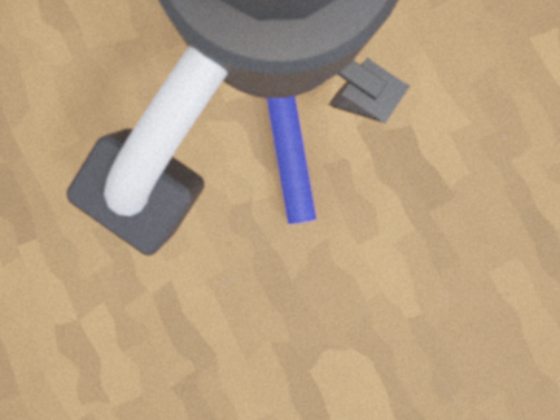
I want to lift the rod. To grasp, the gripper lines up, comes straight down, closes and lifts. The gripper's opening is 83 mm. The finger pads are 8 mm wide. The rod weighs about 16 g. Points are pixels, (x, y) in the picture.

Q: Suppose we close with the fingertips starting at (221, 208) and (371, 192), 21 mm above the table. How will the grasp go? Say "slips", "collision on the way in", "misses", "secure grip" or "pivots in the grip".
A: misses
